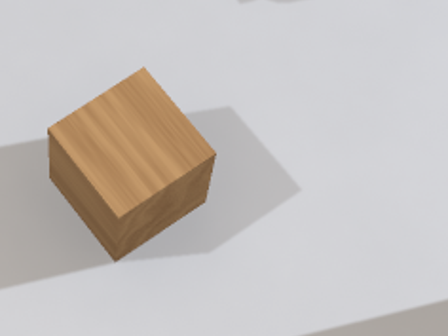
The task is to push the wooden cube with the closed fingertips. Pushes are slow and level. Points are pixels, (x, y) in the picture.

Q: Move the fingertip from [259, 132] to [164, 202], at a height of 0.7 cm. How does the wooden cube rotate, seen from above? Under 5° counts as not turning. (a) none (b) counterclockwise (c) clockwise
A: c
